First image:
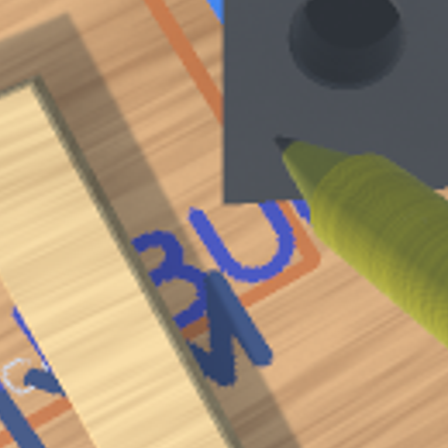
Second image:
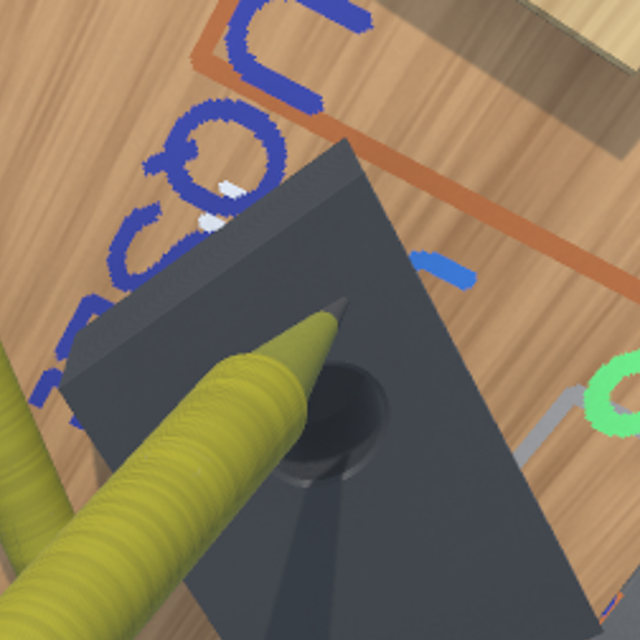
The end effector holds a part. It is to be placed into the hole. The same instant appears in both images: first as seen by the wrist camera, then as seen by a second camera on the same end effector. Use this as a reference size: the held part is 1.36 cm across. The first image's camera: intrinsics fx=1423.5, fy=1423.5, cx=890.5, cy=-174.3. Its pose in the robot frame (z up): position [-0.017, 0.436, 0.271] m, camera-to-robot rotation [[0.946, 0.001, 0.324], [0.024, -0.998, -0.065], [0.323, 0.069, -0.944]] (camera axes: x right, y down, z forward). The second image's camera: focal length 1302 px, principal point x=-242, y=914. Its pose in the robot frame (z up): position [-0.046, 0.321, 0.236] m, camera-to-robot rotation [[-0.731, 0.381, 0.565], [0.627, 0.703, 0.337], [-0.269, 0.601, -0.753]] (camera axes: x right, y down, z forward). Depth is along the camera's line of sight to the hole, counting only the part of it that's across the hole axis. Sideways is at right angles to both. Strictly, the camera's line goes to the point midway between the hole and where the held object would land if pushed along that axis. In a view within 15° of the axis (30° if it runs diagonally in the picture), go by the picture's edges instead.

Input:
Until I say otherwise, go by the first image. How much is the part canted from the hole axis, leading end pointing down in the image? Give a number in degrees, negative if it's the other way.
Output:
-4
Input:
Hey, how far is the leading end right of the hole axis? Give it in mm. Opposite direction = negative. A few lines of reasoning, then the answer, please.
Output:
Leading end at x=278, y=140, hole at x=348, y=35
Gap along the axis ≈ 5.6 mm
Pushed straight in, it lands at x=281, y=130
Its miss has a component of 70.4 px left
Scale that way ≈ 6.82 px/mm
Offset = 70.4 / 6.82 = 10.3 mm
Answer: -10.3
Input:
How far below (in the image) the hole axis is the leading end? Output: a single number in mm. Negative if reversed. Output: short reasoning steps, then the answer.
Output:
Leading end at x=278, y=140, hole at x=348, y=35
Gap along the axis ≈ 5.6 mm
Pushed straight in, it lands at x=281, y=130
Its miss has a component of 90.0 px down in the image
Scale that way ≈ 6.22 px/mm
Offset = 90.0 / 6.22 = 14.5 mm
Answer: 14.5
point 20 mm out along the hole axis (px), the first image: x=343, y=63
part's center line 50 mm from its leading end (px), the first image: x=424, y=252
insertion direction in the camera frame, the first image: [-0.32, -0.07, 0.94]
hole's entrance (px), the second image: x=321, y=426
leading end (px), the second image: x=343, y=302
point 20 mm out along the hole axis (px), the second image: x=329, y=474
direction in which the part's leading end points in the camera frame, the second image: [0.59, -0.66, 0.47]
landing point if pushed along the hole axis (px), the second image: x=340, y=292
